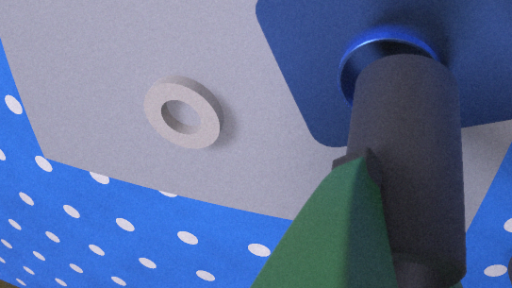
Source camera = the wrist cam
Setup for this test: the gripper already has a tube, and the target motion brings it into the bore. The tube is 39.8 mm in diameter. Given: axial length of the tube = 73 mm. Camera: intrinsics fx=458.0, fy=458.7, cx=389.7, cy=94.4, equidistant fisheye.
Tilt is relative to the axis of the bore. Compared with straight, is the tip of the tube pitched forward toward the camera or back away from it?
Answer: The tip is pitched forward toward the camera.
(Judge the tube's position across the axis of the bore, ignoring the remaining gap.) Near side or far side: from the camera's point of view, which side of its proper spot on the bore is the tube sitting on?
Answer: Near side
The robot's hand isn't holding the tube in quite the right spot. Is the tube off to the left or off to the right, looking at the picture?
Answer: It's off to the right.
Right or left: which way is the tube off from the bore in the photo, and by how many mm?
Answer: Right, 6.8 mm
